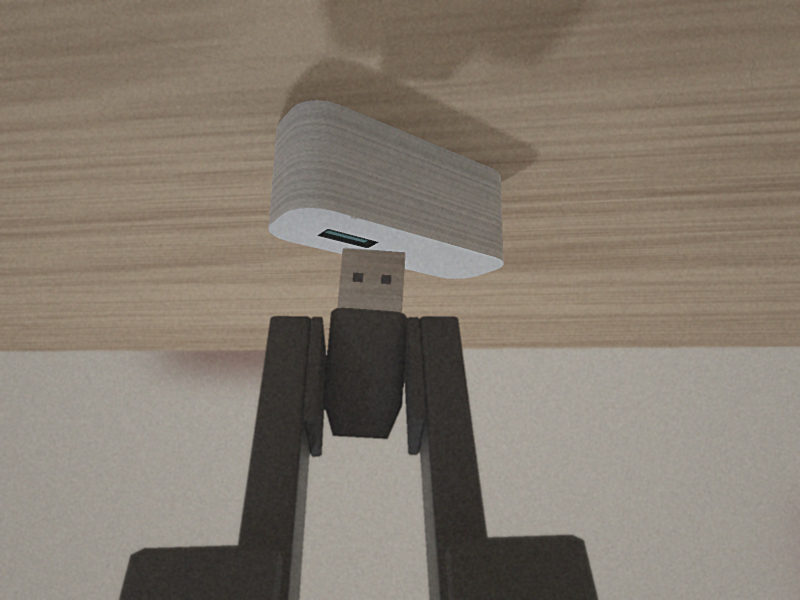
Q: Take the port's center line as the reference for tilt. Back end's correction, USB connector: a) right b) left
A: a

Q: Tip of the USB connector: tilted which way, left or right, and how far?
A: 2° to the right

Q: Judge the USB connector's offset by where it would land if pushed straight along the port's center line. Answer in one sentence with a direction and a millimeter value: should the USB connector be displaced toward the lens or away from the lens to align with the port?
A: It should be displaced 10.0 mm away from the lens.

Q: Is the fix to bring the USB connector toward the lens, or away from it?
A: Away from the lens, 10.0 mm.

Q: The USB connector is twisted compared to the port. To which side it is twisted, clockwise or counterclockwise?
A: Counterclockwise

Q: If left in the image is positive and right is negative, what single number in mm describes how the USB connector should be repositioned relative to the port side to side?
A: +5.3 mm
